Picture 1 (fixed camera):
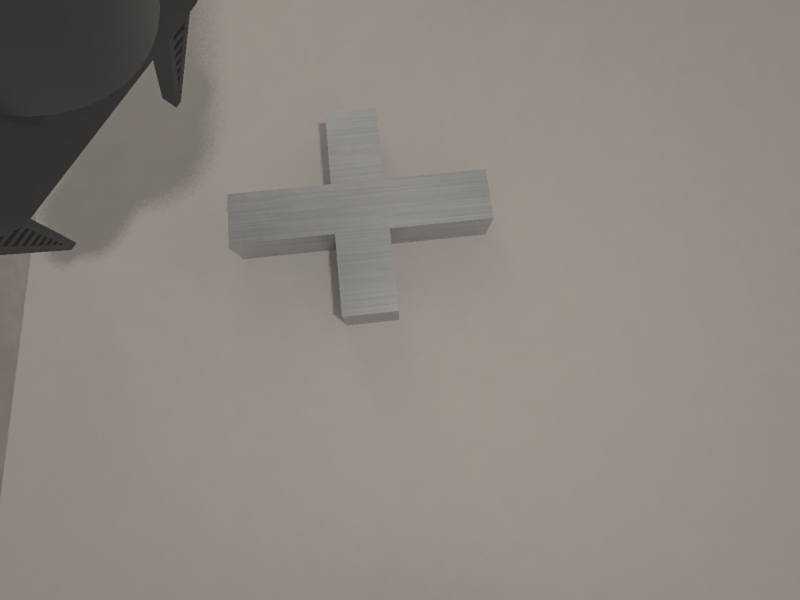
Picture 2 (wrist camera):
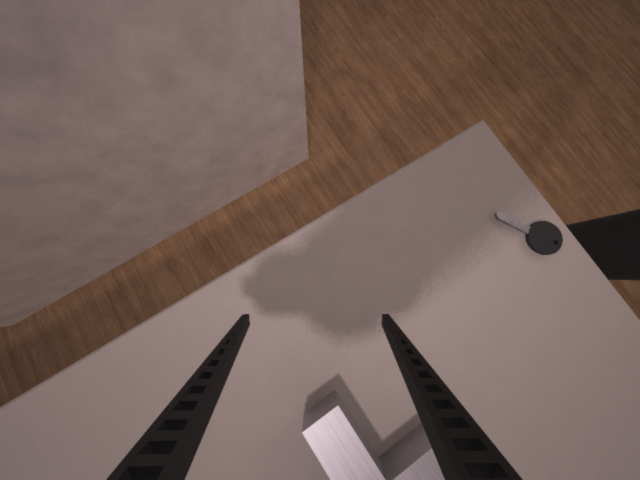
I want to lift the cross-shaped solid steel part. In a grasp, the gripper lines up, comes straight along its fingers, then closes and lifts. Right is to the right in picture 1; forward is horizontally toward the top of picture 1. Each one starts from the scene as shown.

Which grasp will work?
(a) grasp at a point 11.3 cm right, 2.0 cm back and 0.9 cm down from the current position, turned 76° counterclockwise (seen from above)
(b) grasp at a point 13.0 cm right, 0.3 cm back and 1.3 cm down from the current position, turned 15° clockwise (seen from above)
(a)

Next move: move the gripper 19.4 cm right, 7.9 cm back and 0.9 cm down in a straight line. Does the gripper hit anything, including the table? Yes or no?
Yes
